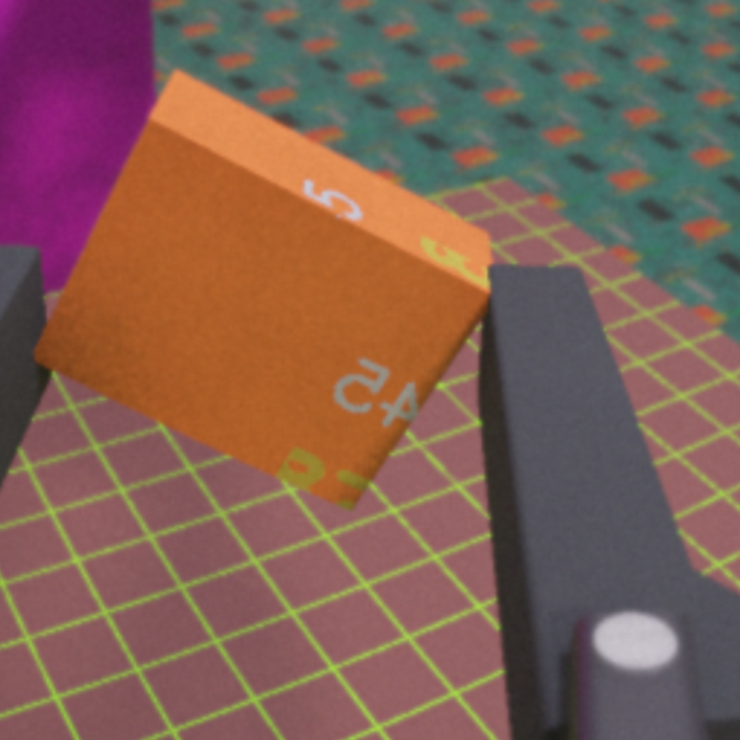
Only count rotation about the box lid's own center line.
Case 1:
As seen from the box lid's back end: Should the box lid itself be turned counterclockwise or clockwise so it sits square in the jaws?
counterclockwise

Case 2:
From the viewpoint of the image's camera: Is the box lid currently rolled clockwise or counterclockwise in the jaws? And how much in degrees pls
27° clockwise
